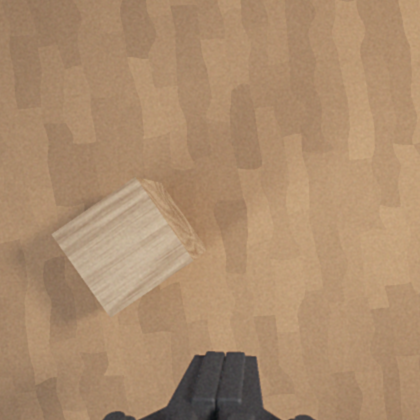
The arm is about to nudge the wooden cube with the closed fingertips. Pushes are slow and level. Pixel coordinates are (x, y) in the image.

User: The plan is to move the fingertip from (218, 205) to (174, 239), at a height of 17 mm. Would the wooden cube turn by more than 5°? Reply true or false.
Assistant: true
